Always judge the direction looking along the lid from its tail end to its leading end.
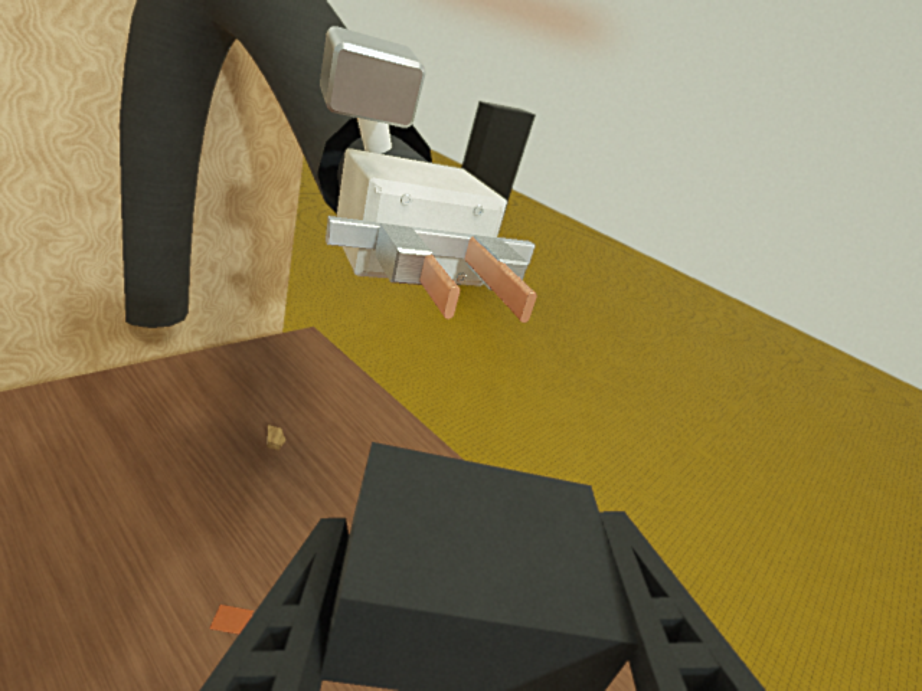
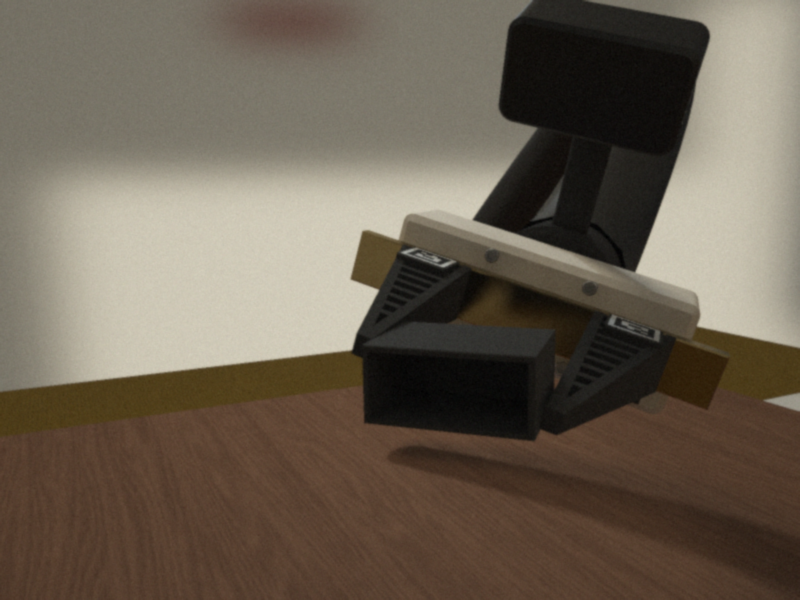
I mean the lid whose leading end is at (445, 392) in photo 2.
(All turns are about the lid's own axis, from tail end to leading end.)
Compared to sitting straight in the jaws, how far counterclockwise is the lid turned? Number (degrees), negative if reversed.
-17
